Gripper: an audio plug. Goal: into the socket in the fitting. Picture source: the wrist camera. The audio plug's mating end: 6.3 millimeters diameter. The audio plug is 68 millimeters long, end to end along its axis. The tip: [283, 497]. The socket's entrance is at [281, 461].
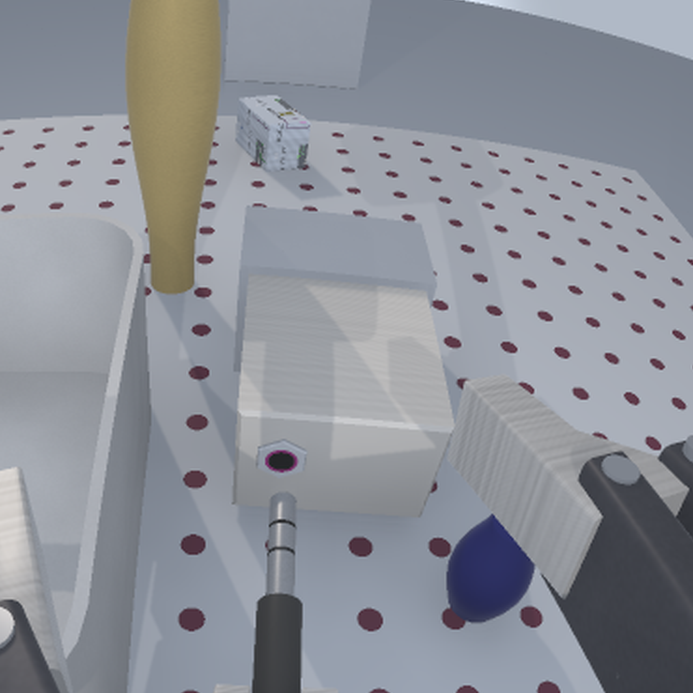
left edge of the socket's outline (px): [268, 460]
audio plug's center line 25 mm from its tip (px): [280, 585]
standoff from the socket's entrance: 11 mm
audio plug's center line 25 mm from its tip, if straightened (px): [281, 585]
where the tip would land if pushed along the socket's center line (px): [284, 462]
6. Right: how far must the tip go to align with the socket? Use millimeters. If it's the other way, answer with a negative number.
-1
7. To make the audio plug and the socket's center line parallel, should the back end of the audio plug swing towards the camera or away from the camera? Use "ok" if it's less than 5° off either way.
ok
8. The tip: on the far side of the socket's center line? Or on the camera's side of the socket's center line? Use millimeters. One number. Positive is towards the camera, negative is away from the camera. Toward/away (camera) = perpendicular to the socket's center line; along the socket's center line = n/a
0
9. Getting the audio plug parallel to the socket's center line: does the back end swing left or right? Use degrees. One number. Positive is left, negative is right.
-1
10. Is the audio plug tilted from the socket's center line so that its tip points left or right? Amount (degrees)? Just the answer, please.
1° right
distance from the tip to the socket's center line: 1 mm
